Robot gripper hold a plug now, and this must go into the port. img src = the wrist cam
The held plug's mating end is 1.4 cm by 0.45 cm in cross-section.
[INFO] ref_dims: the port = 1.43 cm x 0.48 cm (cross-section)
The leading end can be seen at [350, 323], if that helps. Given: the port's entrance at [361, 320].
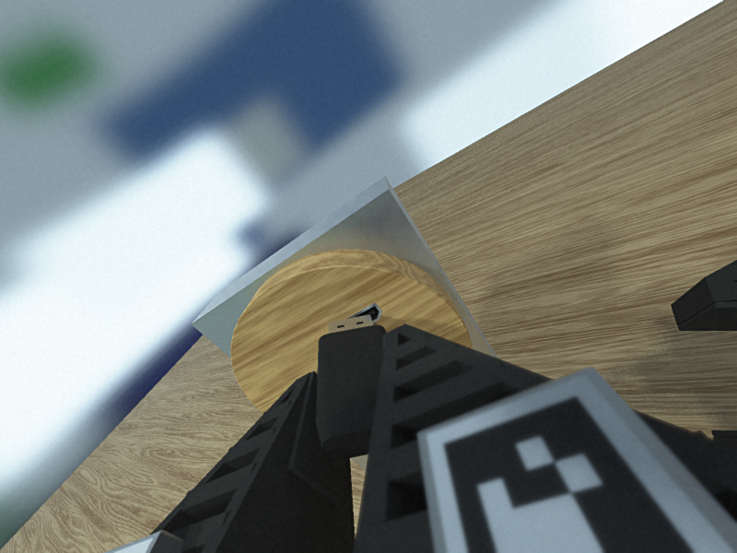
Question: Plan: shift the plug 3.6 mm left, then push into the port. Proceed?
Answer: Not yet. That move goes the wrong way. Tilt the plug's rear end 8 deg left and 7 deg farther from the camera, pivoting on its leading end. Turn it 27 deg counterclockwise, as seen from its rear end. Move the plug 3.6 mm right. Then slide it straight in.
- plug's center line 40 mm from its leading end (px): [366, 424]
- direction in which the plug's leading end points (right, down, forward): [-0.13, -0.38, 0.92]
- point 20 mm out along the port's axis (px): [359, 363]
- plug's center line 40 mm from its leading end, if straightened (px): [338, 439]
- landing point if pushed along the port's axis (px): [350, 319]
